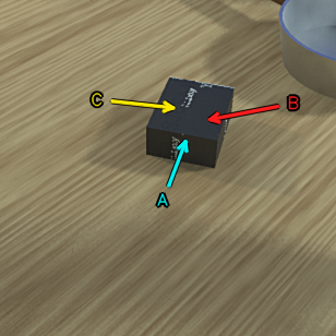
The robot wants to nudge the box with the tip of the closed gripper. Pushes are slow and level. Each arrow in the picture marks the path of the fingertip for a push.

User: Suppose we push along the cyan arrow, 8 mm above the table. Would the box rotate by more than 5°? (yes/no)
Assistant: no
